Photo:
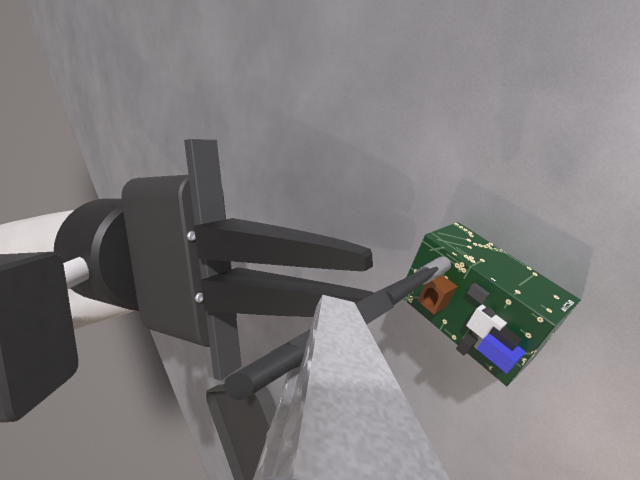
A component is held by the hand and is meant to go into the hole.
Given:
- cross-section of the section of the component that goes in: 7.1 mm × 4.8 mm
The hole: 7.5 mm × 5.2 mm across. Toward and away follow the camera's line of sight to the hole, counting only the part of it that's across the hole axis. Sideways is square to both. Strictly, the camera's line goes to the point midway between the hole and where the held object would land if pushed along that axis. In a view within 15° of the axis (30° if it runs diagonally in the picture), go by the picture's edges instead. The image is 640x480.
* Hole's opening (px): [430, 297]
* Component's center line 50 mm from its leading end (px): [324, 335]
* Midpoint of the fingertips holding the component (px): [323, 325]
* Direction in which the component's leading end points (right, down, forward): [0.74, -0.29, 0.61]
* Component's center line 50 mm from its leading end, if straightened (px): [323, 322]
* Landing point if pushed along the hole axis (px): [453, 258]
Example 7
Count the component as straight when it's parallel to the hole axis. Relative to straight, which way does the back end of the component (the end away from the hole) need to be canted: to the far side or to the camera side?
Camera side
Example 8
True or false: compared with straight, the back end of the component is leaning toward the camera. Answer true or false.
false
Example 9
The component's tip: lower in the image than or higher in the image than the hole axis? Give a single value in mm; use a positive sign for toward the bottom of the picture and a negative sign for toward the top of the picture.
-7.6
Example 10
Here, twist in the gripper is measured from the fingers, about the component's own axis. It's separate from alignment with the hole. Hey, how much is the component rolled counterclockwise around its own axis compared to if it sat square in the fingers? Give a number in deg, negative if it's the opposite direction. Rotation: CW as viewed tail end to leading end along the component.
-22.0
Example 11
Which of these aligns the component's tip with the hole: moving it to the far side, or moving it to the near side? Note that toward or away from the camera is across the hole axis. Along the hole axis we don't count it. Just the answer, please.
Far side
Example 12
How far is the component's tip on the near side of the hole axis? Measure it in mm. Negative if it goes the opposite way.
+16.4
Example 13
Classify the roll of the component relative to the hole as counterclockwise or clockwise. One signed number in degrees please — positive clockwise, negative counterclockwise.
+30.2
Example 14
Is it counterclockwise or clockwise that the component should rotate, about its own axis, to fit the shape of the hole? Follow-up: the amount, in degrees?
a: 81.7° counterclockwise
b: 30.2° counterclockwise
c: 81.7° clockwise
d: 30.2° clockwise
b
